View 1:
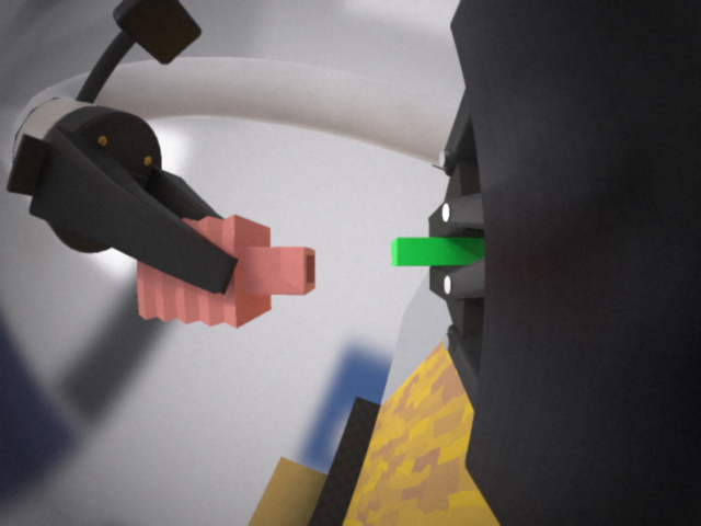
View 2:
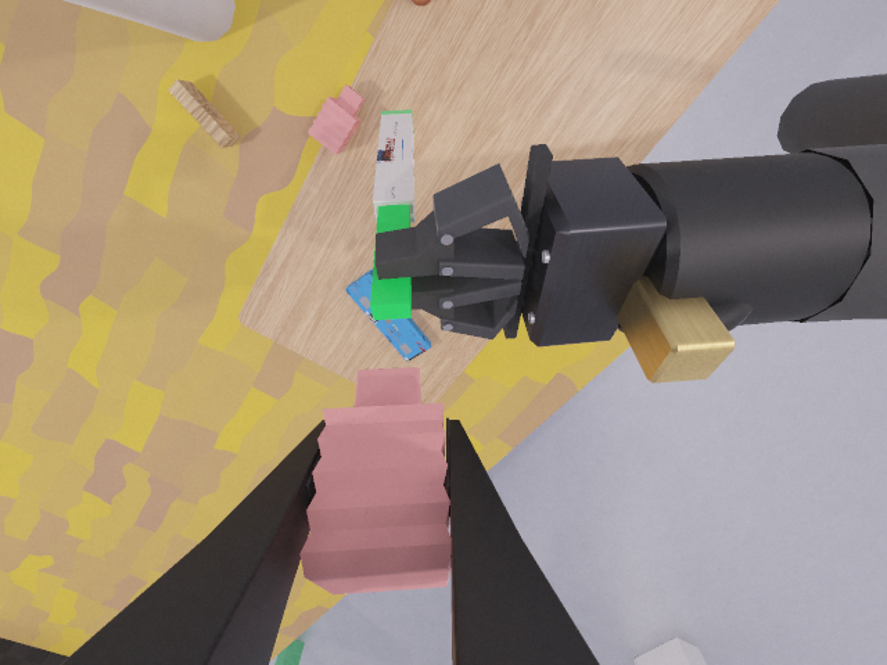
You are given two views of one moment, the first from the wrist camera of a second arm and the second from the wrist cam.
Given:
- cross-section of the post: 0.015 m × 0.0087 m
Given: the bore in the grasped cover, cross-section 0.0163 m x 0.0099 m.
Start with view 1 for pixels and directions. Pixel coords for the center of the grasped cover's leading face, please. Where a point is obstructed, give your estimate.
(310, 269)

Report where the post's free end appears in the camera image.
(393, 252)

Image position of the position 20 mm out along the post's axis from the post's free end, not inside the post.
(333, 253)

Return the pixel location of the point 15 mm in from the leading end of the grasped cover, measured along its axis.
(268, 270)

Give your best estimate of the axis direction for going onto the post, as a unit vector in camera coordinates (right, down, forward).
[1.00, -0.01, -0.03]

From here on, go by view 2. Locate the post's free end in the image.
(391, 311)

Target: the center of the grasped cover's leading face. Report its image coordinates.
(390, 379)

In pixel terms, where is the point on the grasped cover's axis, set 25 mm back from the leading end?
(388, 446)

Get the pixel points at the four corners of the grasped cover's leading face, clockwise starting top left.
(357, 369), (419, 366), (421, 389), (363, 392)

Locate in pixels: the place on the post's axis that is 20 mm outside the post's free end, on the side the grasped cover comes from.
(389, 352)

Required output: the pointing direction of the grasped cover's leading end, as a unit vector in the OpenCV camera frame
[-0.06, -0.77, 0.64]

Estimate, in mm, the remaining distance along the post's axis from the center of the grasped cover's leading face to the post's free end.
27.8 mm

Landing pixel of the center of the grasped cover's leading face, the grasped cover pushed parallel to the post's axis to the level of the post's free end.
(392, 321)

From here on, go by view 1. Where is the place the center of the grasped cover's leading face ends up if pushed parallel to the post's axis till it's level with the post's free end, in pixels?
(394, 269)

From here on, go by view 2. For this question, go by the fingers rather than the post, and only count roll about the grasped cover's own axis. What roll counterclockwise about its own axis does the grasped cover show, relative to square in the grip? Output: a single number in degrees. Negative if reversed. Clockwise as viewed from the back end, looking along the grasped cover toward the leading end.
0

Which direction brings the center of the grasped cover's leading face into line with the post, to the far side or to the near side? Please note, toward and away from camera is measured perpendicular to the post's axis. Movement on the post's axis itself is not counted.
Near side

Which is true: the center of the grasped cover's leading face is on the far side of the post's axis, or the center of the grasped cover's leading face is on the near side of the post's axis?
Far side
